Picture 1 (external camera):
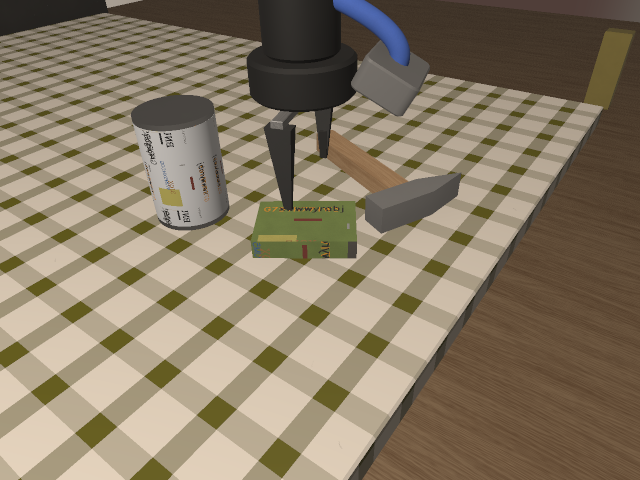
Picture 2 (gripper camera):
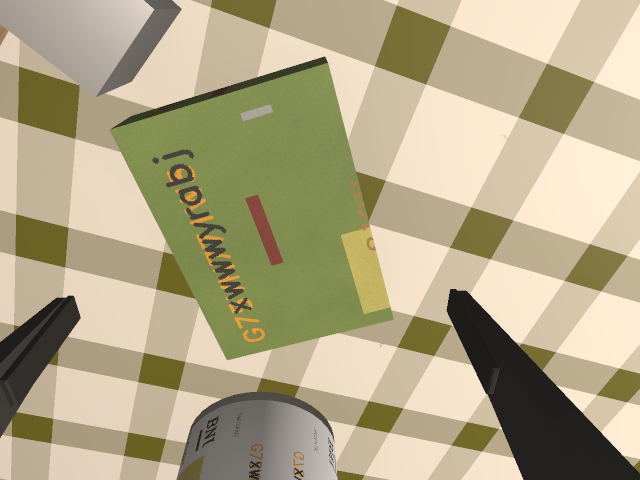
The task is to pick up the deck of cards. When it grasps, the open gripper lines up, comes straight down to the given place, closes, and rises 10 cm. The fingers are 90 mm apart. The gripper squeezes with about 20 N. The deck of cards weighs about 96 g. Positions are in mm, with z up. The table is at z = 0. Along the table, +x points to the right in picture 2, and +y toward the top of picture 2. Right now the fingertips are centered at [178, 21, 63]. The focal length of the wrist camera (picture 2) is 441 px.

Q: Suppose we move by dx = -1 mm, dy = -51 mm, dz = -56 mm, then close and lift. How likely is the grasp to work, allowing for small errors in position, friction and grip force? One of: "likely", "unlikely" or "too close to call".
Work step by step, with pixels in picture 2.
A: Open fingertips: [169, 325] and [389, 321]
Their height above the table: 7 mm
Way in: clear.
The fingers overlap it by 12 mm from their tips.
They meet a corner or a slope.
That's too steep for friction to hold.
Answer: unlikely

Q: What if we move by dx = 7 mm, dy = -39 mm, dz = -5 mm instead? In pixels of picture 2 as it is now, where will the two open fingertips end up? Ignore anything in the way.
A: [145, 402] and [449, 394]

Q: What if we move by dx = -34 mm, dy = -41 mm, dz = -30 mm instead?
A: [46, 354] and [310, 348]
